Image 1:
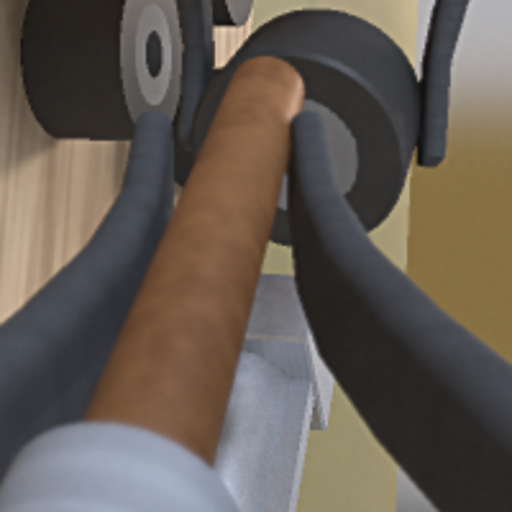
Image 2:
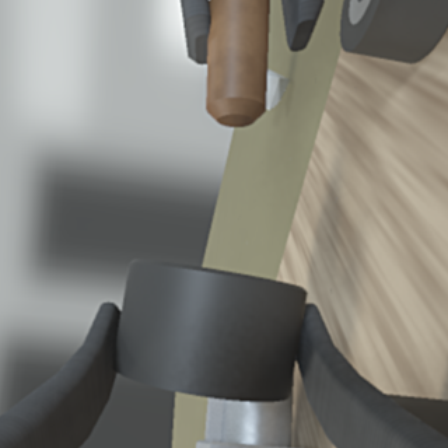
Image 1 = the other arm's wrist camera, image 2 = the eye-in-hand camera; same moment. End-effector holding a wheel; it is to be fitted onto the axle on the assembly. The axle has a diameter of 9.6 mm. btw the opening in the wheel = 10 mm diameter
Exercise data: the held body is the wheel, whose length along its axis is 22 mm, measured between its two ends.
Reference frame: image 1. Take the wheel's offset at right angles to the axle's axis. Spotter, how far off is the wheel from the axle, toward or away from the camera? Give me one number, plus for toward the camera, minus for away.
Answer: -21.8 mm

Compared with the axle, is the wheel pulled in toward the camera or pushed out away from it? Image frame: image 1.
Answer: Pushed out

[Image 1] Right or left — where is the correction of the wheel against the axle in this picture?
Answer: Left

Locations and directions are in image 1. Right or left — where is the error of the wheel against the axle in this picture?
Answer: Right

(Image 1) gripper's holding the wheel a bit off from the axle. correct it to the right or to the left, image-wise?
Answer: to the left

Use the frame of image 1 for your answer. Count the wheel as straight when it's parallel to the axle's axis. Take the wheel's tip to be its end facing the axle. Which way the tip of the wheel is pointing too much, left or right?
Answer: It points too much to the left.

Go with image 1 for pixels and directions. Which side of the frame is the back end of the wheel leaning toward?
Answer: Right

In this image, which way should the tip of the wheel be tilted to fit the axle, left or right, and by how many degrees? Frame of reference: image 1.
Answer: Right, 7 degrees
